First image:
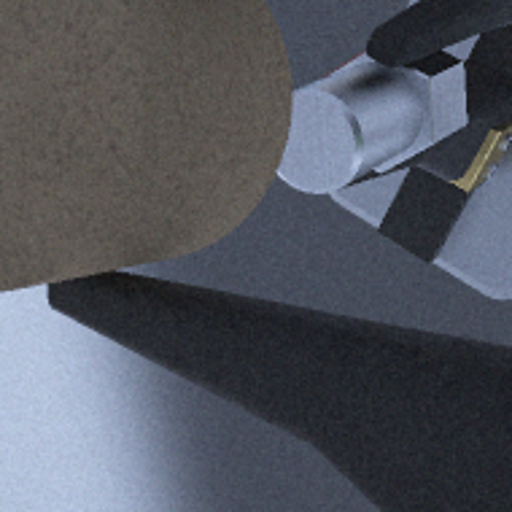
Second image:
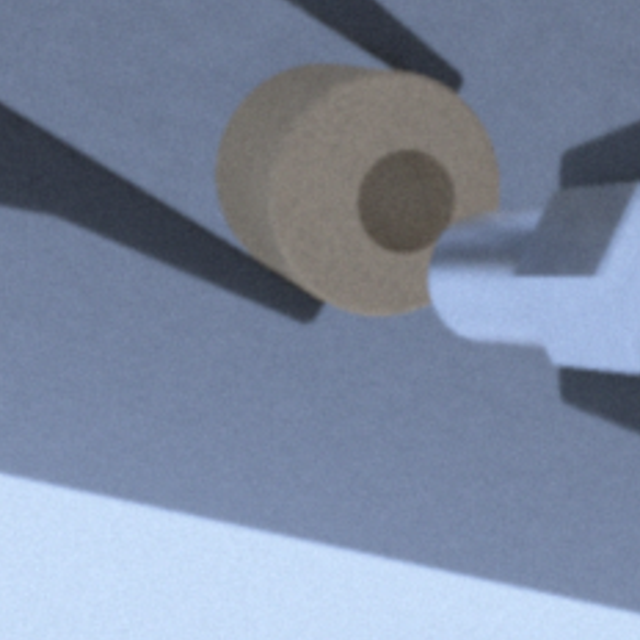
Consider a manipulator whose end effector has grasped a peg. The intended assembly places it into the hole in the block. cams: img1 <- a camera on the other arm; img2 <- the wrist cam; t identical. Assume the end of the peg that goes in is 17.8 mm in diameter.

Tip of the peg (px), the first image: (309, 142)
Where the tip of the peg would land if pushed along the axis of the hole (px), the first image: (158, 153)
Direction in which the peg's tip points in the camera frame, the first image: [-0.62, 0.19, -0.76]
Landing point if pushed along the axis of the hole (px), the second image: (359, 224)
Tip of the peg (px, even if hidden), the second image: (481, 276)
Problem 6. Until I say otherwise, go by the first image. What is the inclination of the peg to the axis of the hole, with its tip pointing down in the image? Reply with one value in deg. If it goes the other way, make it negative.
11
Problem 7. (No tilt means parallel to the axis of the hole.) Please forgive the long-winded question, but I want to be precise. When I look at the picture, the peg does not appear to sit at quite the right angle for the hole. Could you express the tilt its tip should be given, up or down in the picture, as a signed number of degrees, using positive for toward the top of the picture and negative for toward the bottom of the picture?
+11°
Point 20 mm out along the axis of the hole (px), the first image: (194, 93)
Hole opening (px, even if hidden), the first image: (124, 93)
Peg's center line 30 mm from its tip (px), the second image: (604, 277)
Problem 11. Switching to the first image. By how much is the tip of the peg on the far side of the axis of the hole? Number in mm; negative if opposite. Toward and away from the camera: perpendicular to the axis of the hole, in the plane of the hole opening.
-5
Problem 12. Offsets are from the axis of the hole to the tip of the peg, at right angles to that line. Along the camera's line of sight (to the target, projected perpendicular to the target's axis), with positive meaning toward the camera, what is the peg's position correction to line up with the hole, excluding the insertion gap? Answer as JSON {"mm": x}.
{"mm": -5}
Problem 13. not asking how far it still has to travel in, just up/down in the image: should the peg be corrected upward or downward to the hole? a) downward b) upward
b
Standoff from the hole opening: 50 mm
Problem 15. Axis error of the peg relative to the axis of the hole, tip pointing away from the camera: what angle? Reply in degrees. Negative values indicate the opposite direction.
3
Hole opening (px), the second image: (407, 201)
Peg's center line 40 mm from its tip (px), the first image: (400, 97)
